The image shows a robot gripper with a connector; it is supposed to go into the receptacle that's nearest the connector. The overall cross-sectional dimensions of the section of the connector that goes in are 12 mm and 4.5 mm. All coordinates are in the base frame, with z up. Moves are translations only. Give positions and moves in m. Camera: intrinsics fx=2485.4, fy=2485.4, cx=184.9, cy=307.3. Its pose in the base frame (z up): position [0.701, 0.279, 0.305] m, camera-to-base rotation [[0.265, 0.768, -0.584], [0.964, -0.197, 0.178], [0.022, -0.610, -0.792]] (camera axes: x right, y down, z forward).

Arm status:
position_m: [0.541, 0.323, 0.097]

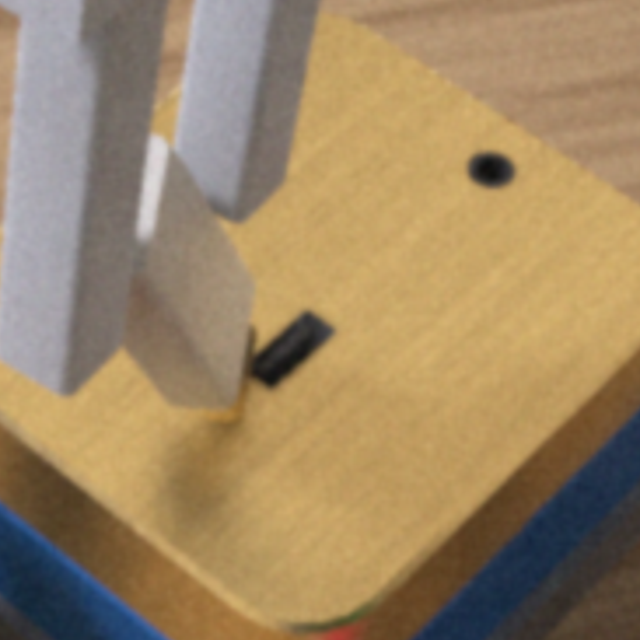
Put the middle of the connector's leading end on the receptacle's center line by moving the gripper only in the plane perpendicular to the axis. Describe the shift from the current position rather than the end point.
[-0.004, 0.008, 0.000]
